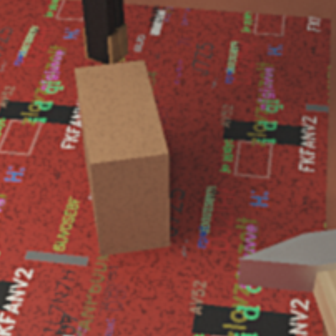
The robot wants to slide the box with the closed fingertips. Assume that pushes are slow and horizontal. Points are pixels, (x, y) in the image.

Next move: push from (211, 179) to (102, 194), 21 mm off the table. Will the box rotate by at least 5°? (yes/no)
yes
